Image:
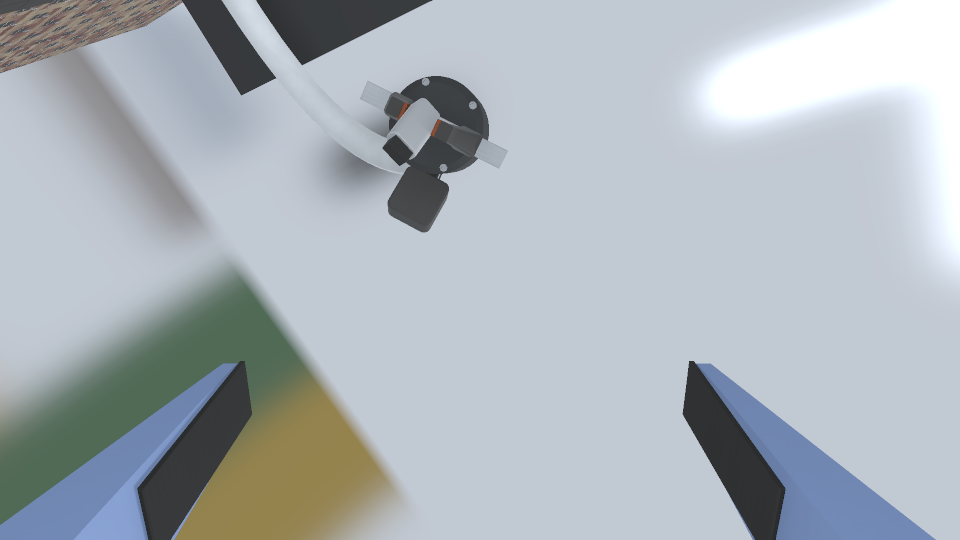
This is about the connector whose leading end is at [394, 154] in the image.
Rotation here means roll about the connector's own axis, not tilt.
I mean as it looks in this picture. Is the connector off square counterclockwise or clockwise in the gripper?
clockwise
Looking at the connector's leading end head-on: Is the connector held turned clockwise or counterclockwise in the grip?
clockwise
